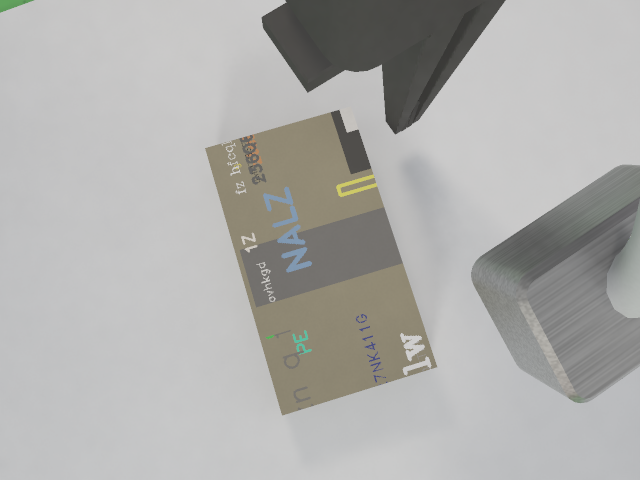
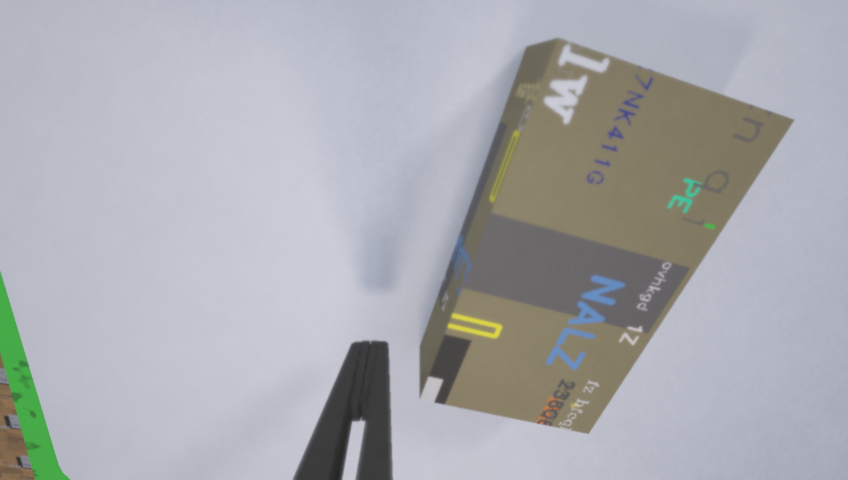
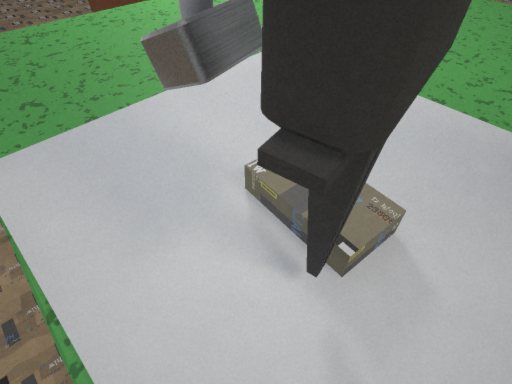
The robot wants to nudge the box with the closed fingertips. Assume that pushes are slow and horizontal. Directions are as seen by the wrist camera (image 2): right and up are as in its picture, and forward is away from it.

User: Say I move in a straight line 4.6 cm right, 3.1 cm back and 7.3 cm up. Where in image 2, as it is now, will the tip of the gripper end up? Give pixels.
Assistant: [580, 24]

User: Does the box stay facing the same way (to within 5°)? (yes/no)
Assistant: no

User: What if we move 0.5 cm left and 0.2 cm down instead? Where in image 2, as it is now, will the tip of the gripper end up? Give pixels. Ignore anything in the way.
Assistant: [352, 356]

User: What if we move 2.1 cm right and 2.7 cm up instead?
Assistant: [444, 251]

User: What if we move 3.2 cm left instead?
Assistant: [257, 348]
